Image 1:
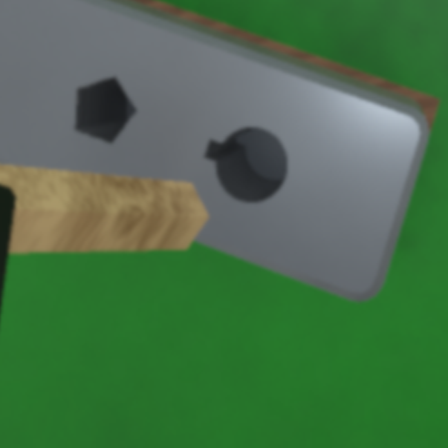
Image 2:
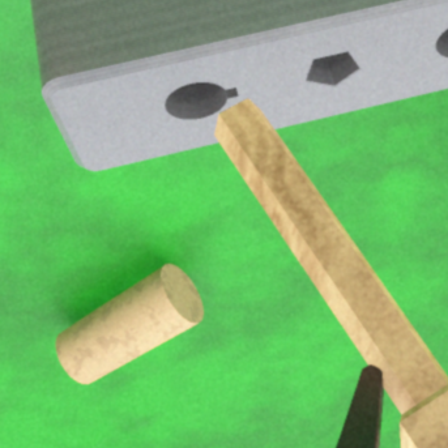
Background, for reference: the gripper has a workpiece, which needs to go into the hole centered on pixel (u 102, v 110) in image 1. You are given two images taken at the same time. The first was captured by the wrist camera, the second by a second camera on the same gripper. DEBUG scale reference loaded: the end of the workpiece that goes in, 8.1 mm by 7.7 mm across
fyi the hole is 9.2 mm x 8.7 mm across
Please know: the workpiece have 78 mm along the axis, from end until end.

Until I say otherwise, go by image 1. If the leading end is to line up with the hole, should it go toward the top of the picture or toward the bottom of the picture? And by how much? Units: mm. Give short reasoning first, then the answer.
Leading end at (180, 215), hole at (102, 110)
Gap along the axis ≈ 10.0 mm
Pushed straight in, it lands at (194, 205)
Its miss has a component of 94.9 px toward the bottom of the picture
Scale that way ≈ 7.47 px/mm
Offset = 94.9 / 7.47 = 12.7 mm
Answer: 12.7 mm up

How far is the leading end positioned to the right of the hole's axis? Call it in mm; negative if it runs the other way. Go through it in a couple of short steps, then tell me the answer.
Leading end at (180, 215), hole at (102, 110)
Gap along the axis ≈ 10.0 mm
Pushed straight in, it lands at (194, 205)
Its miss has a component of 94.4 px to the right
Scale that way ≈ 7.06 px/mm
Offset = 94.4 / 7.06 = 13.4 mm
Answer: 13.4

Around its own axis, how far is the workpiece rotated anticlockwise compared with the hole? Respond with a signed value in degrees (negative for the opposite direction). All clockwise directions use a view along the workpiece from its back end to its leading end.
0

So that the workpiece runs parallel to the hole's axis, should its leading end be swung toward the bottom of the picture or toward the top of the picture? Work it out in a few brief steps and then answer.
Leading end at (180, 215)
30 mm back along its center line: (49, 210)
If it were straight, that would be at (123, 254)
The difference has a component of 41.3 px toward the top of the picture
At about 10.11 px/mm, that's 41.3 / 10.11 = 4.1 mm
Its back end leans asin(4.1 / 30) = 8° that way, so its leading end points toward the bottom of the picture
Answer: Up

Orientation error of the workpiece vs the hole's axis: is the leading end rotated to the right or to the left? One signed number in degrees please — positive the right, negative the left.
16

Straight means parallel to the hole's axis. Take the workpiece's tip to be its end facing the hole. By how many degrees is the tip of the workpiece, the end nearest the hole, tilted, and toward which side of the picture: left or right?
16° to the right
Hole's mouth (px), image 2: (332, 69)
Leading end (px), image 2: (236, 117)
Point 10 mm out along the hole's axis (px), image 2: (346, 119)
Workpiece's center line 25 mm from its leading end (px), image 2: (321, 241)
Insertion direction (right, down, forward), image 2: [-0.28, -0.81, 0.52]
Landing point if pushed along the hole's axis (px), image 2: (224, 65)

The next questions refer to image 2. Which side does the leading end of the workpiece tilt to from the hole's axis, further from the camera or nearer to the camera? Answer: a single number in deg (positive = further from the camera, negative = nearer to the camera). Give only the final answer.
-3

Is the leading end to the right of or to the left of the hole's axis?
Left

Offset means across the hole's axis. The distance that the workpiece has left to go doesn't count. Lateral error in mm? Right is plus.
-16.5 mm
